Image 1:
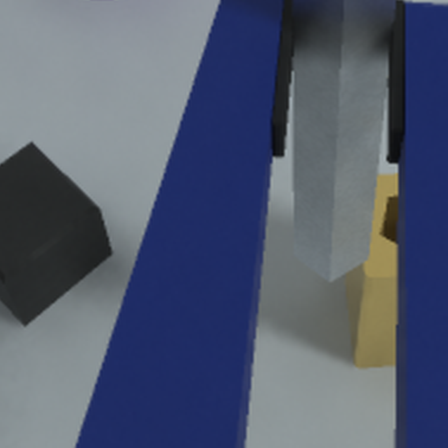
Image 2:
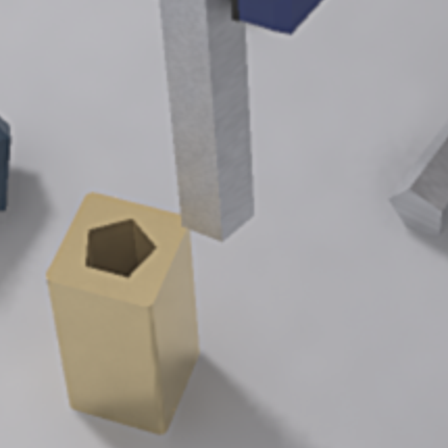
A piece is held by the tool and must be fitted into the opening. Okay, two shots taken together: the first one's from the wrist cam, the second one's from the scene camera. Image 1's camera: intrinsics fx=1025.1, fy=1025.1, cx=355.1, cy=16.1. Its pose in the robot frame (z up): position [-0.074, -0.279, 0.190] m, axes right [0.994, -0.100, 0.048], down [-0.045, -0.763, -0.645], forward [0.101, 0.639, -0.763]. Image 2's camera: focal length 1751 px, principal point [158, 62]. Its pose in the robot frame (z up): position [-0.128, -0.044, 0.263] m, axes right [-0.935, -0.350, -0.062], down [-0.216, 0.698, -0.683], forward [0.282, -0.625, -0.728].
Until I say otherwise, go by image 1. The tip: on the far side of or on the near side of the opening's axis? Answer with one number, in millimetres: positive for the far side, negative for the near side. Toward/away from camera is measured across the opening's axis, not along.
-10.0

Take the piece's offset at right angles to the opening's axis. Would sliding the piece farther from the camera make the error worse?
No

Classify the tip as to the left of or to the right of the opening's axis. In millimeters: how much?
12.6 mm left

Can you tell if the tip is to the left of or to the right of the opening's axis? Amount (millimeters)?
12.6 mm left

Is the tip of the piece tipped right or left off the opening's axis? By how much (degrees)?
0.5 deg right

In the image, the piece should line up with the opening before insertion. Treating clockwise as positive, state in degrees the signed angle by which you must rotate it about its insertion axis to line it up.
-7.6°

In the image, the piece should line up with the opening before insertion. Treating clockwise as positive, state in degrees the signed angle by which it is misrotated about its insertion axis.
+7.6°

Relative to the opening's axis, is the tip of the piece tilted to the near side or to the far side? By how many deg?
1.6 deg to the near side

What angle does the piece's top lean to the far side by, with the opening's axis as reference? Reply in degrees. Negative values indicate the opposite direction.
+1.6
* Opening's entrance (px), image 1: [413, 221]
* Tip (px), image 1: [331, 246]
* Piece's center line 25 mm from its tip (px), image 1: [336, 156]
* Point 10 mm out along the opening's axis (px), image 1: [419, 190]
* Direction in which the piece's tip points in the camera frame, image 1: [-0.04, 0.67, 0.74]
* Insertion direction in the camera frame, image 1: [-0.05, 0.64, 0.76]
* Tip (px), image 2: [216, 211]
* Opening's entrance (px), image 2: [118, 247]
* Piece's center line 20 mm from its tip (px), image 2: [210, 131]
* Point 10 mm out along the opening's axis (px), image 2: [113, 209]
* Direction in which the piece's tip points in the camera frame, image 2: [0.07, 0.66, 0.75]
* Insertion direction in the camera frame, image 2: [0.06, 0.68, 0.73]
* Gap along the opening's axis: 6.6 mm
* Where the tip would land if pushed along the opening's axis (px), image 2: [217, 236]
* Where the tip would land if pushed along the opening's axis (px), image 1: [330, 266]

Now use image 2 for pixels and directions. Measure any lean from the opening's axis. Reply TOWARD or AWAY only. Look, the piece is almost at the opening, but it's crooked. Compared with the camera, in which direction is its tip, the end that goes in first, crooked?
AWAY

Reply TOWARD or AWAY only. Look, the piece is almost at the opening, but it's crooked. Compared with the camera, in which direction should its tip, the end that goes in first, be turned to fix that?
TOWARD
